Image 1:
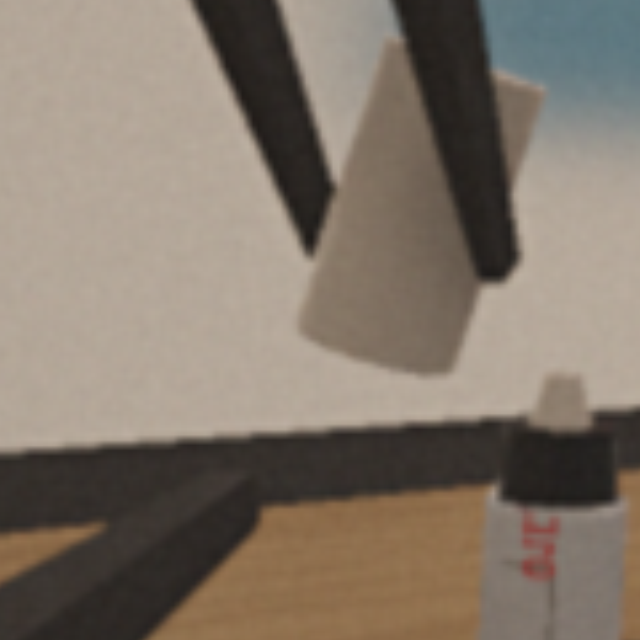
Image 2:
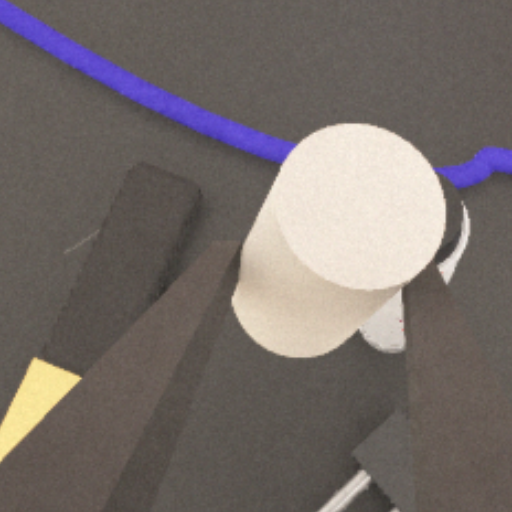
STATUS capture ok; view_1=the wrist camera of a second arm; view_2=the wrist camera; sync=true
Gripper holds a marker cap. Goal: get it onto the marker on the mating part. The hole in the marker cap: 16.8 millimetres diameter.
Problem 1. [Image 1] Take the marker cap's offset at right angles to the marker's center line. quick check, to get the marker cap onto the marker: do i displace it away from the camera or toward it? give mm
away from the camera, 2.5 mm
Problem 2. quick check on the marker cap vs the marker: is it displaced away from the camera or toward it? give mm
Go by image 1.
toward the camera, 2.5 mm
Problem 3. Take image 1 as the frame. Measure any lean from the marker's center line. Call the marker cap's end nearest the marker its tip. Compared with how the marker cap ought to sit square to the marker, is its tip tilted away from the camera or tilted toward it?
Away from the camera
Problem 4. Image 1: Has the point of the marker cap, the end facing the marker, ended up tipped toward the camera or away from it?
Away from it
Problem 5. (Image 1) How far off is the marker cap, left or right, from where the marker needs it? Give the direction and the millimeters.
23.5 mm left
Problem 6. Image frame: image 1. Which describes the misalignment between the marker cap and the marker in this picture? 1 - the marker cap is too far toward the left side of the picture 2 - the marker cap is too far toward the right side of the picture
1
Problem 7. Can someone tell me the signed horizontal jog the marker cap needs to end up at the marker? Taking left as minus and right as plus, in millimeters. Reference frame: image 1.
+23.5 mm
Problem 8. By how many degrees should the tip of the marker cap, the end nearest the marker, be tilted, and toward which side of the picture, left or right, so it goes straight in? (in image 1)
15° to the right
